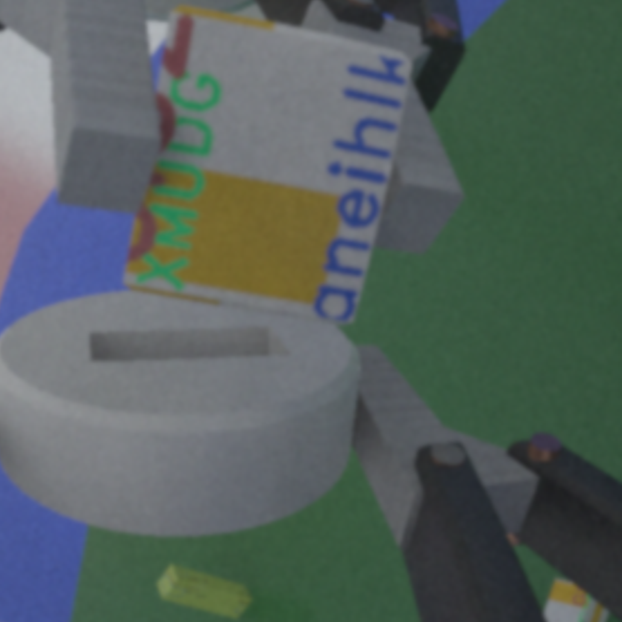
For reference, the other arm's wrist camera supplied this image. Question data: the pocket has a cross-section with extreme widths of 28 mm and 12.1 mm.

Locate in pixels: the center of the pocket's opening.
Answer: [186, 343]
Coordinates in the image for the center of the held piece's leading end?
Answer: [235, 298]
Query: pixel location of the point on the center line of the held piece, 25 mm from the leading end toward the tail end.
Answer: [282, 68]
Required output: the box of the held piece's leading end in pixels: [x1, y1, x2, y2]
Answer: [130, 271, 340, 325]
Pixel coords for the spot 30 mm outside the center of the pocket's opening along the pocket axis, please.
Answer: [189, 134]
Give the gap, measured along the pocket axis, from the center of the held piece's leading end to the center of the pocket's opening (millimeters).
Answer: 14 mm
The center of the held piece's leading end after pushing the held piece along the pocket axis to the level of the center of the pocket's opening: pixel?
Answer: [230, 412]
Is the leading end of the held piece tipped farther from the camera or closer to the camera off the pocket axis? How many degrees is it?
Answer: farther, 0.9°
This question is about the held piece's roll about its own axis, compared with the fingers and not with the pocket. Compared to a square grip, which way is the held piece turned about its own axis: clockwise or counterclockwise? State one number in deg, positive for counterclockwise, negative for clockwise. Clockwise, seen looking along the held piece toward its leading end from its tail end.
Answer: -11.6
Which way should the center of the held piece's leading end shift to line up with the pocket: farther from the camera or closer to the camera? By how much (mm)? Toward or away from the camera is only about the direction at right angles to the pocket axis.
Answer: farther, 22 mm
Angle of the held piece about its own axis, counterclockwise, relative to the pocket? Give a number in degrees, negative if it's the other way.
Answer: -6.4
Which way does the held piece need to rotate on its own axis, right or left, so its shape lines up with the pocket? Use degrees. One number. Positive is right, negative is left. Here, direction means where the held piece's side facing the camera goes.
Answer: 6.4
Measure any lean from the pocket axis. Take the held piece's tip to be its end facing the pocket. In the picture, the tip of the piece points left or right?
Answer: left
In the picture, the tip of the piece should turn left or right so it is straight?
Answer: right
